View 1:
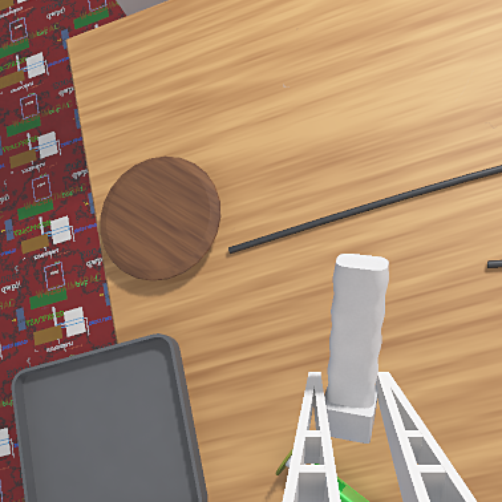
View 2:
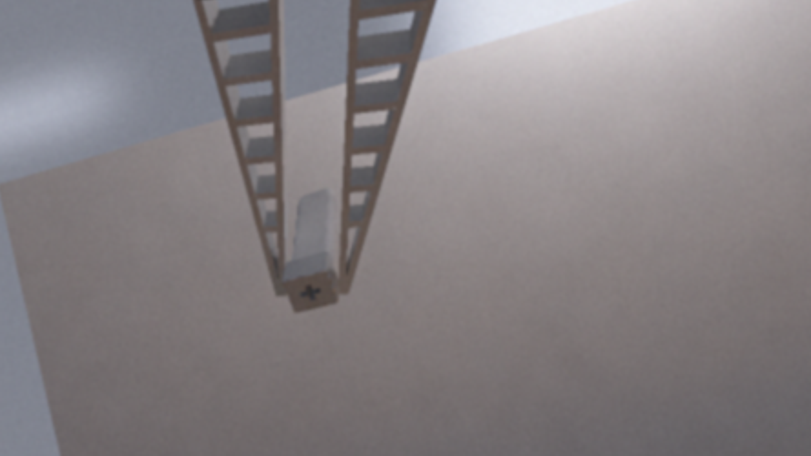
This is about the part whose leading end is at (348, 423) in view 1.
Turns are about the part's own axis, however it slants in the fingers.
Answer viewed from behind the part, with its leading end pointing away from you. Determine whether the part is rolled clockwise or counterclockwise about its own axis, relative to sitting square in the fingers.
Clockwise
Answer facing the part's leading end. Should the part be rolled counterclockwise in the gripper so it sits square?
No
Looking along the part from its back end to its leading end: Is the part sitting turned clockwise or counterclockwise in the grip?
Clockwise
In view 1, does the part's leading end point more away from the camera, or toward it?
Away
